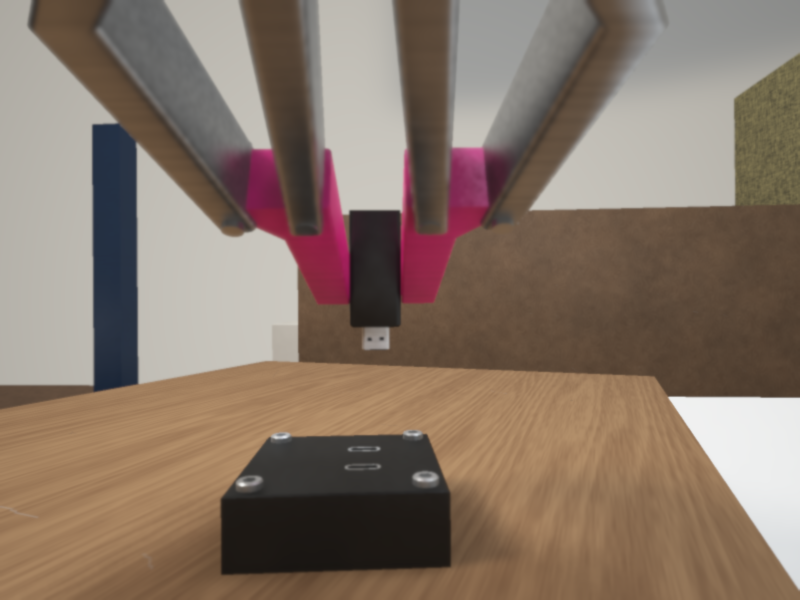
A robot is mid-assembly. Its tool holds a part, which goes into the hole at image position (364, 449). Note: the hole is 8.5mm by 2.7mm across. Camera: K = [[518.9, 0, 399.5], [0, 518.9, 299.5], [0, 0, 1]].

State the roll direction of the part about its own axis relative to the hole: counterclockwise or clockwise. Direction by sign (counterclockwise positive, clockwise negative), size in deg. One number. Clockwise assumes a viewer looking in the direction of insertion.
-2
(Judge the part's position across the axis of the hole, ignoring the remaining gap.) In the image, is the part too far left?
No
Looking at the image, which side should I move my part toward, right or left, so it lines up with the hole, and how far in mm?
Left, 3.8 mm
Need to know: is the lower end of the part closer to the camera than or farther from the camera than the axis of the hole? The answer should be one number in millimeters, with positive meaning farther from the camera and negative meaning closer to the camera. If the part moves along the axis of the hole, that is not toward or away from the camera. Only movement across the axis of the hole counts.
-5.6
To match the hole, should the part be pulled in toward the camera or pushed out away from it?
Pushed out
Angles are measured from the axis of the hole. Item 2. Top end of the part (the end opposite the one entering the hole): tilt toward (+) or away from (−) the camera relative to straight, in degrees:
3°
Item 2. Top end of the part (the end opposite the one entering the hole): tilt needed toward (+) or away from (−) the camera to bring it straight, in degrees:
-3°
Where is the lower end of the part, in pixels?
(375, 349)
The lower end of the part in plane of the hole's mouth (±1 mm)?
no
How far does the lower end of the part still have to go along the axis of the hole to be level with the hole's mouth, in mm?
31.5 mm
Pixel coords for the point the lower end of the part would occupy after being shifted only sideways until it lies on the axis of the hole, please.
(363, 347)
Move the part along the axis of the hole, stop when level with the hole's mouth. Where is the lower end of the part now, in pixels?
(376, 454)
